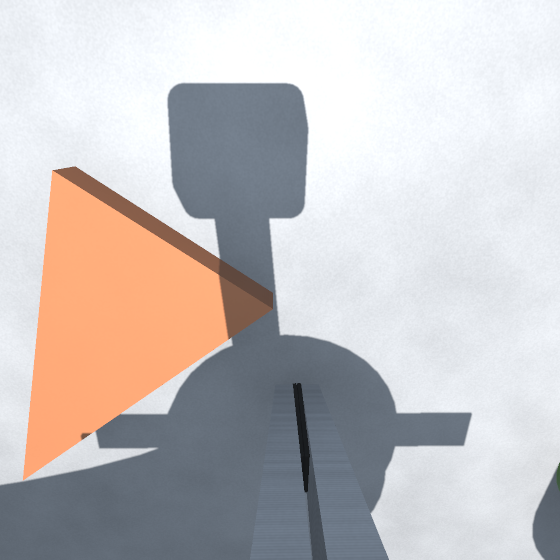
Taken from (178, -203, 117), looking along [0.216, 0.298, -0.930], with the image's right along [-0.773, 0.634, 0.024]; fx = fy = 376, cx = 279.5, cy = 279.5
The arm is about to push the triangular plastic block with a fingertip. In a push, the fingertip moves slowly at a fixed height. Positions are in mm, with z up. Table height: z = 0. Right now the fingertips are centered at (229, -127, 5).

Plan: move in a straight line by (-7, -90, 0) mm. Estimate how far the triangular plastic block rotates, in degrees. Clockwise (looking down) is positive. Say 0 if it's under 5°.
-56

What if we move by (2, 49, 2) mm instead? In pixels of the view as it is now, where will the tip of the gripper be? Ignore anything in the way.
(368, 478)

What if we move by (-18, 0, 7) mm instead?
(339, 384)

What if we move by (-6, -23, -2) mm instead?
(267, 345)

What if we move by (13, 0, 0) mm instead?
(268, 417)

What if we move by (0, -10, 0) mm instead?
(279, 382)
